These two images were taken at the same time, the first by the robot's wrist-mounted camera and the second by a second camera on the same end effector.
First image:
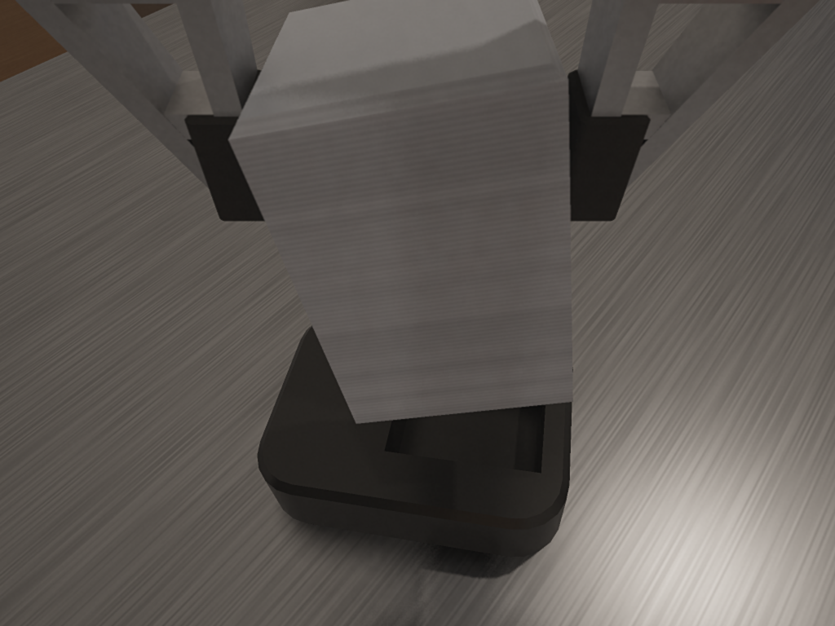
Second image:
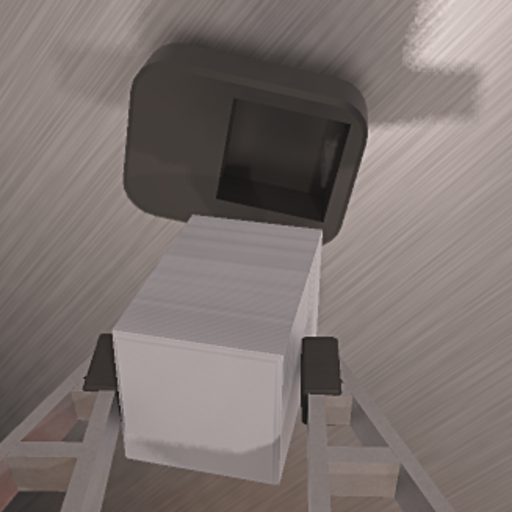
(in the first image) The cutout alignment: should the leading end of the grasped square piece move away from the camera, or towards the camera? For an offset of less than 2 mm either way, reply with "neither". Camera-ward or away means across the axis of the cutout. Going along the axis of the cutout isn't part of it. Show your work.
The first image: tip at [459, 338], cutout at [471, 395]
The second image: tip at [257, 276], cutout at [280, 163]
Let g be the gap along the axis, d the offset away from the first image's camera, and s the offset to the right in the first image
s ≈ -2.0 mm
In the first image it looks 9.2 mm out along the axis: 0.54 g + 0.84 d + 0.01 s = 9.2
In the second image it looks 28.3 mm out along the axis: 0.47 g - 0.88 d - 0.11 s = 28.3
Solving: g = 36.4 mm, d = -12.4 mm
Answer: away
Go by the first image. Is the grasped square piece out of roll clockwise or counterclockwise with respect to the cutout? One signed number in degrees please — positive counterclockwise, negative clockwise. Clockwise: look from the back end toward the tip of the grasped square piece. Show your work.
Across its tip, its midline runs from [373, 348] to [548, 327]
Matched to the cutout, that would run from [375, 336] to [549, 340]
So it's rolled about 11° counterclockwise
Answer: 11
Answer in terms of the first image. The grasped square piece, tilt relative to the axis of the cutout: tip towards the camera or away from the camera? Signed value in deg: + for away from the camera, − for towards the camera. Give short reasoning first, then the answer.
If it were straight, the grasped square piece would be seen about 38° from end-on
It's seen about 43° from end-on
Its back end leans 43 - 38 = 5° away from the camera, so its tip points towards the camera
Answer: -5
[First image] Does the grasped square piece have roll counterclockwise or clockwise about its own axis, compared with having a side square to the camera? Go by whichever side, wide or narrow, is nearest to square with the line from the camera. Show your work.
Across its tip, its midline runs from [373, 348] to [548, 327]
Square to the camera, that would run from [373, 356] to [546, 320]
So it's rolled about 7° clockwise
Answer: clockwise
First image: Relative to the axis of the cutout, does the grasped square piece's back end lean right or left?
left
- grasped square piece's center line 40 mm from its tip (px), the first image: [411, 108]
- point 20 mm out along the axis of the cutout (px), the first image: [470, 340]
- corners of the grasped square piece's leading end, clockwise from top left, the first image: [378, 290], [537, 269], [563, 400], [366, 420]
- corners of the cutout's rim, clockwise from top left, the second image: [233, 97], [351, 124], [323, 222], [215, 198]
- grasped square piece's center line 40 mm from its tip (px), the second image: [210, 383]
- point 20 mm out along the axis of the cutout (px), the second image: [273, 199]
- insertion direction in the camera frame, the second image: [0.09, -0.53, 0.85]
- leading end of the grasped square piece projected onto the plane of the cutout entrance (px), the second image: [271, 200]
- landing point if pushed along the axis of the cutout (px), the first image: [463, 446]
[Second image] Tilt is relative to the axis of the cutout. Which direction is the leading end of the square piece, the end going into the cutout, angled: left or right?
right
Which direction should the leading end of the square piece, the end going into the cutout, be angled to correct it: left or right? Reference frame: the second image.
left
